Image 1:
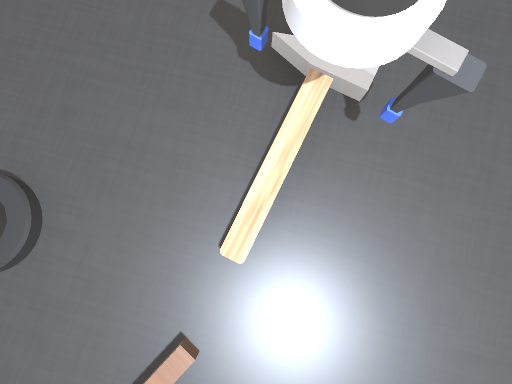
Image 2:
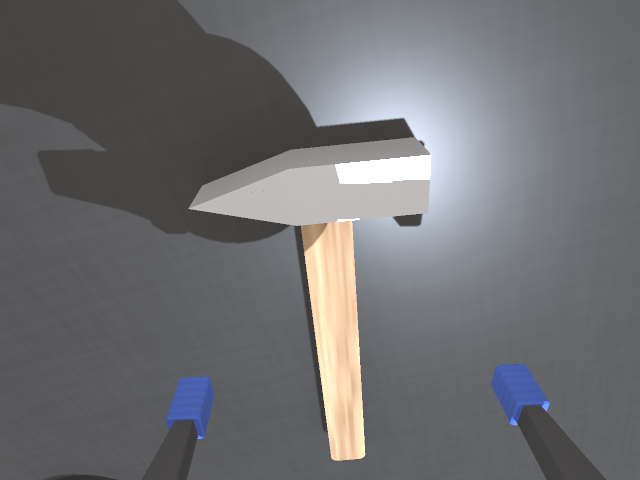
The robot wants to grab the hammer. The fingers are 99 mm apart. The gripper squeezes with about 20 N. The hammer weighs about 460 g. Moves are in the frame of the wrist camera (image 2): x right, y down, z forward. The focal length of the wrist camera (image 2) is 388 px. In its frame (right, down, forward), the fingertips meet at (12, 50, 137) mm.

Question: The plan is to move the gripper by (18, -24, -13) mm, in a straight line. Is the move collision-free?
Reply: Yes

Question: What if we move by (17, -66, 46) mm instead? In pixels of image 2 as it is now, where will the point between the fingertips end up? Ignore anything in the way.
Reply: (380, 204)

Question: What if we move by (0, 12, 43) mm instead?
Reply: (345, 373)
